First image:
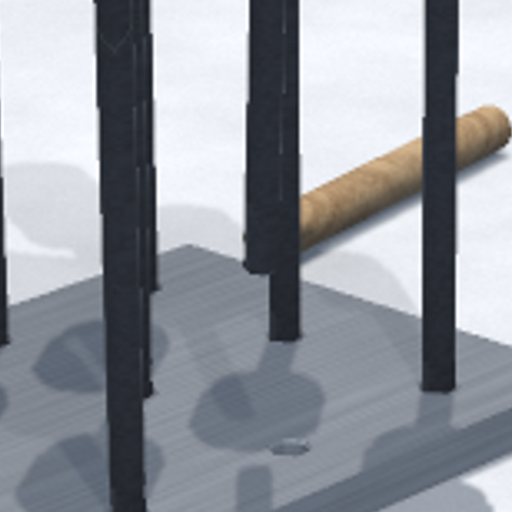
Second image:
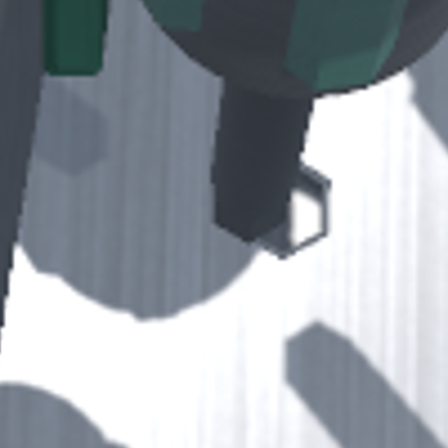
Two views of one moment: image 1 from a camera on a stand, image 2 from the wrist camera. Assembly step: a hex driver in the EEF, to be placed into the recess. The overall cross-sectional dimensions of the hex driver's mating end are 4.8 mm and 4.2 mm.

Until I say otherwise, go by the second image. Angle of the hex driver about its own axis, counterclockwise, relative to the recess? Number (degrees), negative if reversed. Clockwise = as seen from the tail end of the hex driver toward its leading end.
2
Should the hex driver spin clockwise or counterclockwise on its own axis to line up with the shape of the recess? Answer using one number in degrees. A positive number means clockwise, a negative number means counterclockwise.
2
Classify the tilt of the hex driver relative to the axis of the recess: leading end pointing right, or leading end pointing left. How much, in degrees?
Left, 1°
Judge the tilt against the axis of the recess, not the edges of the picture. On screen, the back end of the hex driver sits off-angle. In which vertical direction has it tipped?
Up
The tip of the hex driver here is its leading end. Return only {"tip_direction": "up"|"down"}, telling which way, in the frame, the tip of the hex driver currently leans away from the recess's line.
{"tip_direction": "down"}
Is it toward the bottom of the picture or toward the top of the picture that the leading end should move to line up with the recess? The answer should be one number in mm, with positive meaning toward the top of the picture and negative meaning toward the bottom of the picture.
2.7
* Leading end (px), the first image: (260, 270)
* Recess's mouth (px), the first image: (289, 447)
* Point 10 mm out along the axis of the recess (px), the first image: (289, 379)
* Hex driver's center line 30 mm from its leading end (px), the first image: (266, 54)
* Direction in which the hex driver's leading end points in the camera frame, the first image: [-0.04, 0.93, 0.38]
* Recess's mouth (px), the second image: (283, 205)
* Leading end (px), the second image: (248, 202)
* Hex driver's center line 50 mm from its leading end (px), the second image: (278, 42)
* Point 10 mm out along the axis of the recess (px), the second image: (286, 186)
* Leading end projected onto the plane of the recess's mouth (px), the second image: (242, 249)
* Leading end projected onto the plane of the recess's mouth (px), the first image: (263, 448)
